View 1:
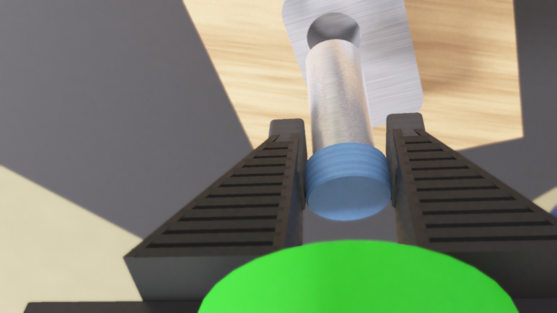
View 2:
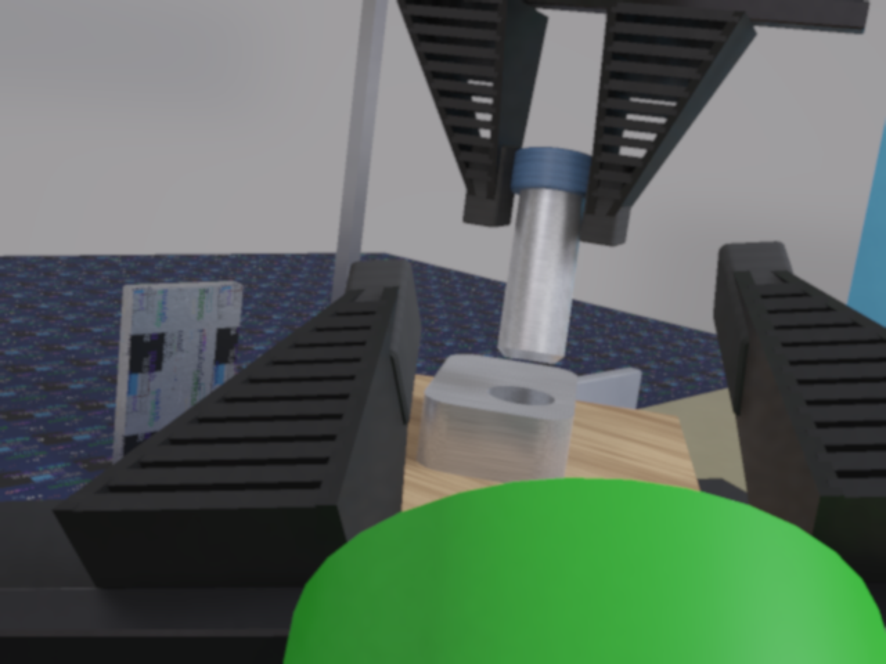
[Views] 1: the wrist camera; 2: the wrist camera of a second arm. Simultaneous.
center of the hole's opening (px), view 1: (334, 37)
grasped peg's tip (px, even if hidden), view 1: (332, 56)
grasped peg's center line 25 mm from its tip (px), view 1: (339, 118)
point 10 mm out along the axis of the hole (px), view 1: (334, 54)
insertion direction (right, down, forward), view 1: [0.07, -0.66, 0.75]
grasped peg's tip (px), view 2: (529, 359)
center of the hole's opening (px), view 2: (521, 395)
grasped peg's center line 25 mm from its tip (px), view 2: (543, 260)
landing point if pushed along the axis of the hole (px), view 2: (524, 394)
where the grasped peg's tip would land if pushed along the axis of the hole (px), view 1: (332, 41)
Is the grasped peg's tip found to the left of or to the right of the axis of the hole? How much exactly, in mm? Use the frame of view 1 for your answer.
0 mm
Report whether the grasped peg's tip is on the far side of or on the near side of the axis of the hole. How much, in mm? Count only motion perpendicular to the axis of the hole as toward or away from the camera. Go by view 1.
1 mm to the far side
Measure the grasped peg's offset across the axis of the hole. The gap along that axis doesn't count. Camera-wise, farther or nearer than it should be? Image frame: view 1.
Farther
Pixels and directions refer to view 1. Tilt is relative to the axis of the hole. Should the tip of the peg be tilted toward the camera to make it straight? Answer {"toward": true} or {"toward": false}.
{"toward": false}
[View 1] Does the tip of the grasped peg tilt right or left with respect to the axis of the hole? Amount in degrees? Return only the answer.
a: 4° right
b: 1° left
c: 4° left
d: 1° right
c
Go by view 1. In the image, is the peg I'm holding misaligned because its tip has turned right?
No
